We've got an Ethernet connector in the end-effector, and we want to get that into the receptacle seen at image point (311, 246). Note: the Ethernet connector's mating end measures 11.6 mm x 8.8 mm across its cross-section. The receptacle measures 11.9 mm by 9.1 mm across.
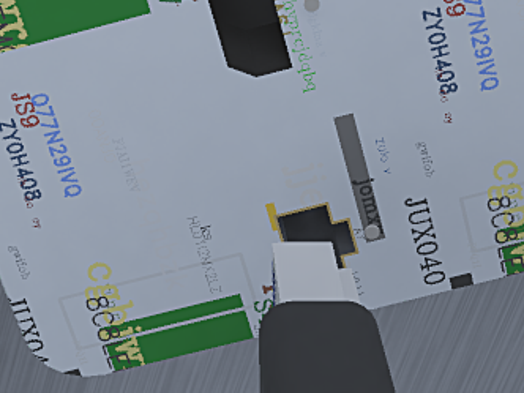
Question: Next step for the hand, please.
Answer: Swing the Ethernet connector's back end 7° away from the camera, pivoting on its tip. Roll it 14° counterclockwise, as seen from its back end. Move the Ethernet connector 2.3 mm right and 14.3 mm away from the camera. Then guide it straight in.

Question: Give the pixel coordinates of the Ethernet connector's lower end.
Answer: (302, 287)

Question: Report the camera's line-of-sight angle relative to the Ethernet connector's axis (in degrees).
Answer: 34°

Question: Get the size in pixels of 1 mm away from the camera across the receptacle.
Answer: 6.1

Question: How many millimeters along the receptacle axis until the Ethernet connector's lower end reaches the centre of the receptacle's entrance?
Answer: 23.6 mm

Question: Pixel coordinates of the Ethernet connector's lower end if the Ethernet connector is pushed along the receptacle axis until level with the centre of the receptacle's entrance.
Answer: (274, 162)
